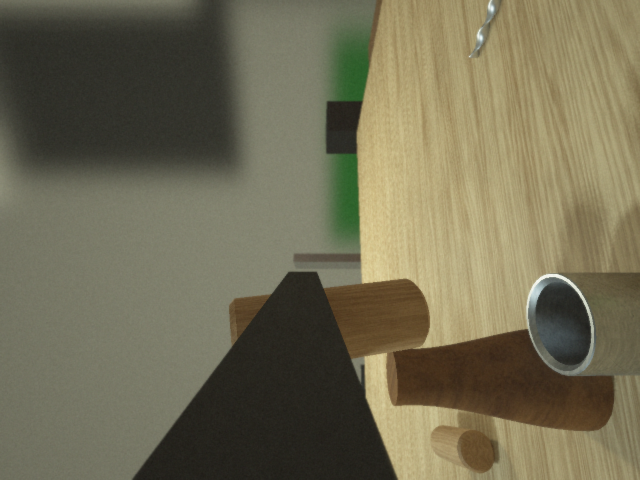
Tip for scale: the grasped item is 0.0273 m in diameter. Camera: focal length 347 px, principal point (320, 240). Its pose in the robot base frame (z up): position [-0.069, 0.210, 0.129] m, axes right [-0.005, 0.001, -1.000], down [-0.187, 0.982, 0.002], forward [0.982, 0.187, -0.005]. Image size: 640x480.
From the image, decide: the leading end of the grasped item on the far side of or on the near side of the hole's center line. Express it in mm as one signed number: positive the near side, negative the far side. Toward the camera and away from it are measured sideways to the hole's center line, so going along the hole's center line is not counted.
-3.6
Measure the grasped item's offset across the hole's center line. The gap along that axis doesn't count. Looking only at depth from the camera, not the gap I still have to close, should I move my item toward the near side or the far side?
Toward the near side.
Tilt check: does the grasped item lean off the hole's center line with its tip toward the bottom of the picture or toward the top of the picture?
Up
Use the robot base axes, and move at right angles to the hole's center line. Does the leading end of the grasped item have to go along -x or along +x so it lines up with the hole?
-x
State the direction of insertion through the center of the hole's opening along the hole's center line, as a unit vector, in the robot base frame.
[0.00, 0.00, -1.00]
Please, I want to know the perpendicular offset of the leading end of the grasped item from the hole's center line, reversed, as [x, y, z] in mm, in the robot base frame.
[-5.0, 2.6, 0.0]
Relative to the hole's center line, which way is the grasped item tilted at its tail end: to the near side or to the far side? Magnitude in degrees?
13.1 deg to the near side
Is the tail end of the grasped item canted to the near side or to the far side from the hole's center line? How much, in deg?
13.1 deg to the near side
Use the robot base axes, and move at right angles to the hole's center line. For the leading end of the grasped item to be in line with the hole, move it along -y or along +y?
+y
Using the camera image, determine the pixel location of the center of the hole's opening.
(555, 322)
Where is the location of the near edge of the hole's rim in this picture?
(585, 323)
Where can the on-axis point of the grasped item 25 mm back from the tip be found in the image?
(355, 320)
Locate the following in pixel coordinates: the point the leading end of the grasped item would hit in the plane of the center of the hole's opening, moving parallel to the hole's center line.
(547, 311)
